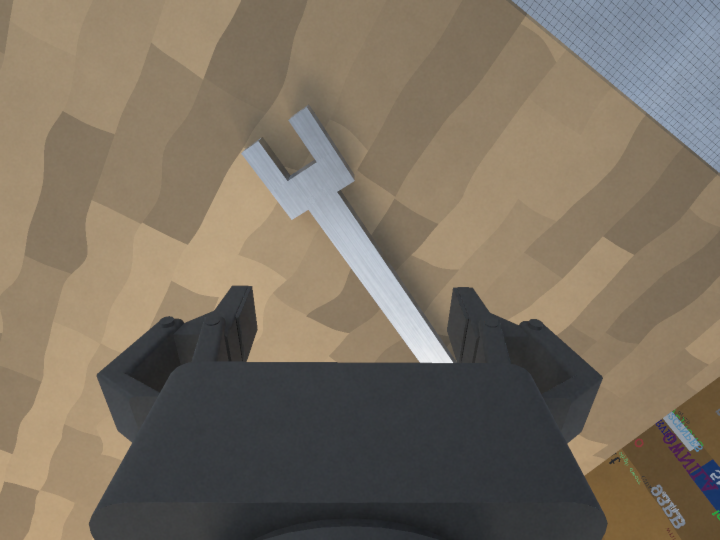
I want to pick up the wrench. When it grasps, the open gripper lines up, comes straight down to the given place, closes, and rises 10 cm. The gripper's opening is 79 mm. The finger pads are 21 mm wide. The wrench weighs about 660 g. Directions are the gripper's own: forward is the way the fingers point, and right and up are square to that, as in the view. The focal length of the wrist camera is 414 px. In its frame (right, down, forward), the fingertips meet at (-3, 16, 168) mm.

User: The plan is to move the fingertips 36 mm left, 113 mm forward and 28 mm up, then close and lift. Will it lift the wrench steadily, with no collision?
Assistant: No

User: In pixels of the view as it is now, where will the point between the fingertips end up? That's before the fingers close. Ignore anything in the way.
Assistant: (295, 166)

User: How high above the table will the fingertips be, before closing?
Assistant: 11 mm

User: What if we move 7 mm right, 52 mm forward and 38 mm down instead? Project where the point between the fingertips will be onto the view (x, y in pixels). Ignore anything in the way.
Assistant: (364, 312)

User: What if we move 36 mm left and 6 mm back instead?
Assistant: (262, 316)
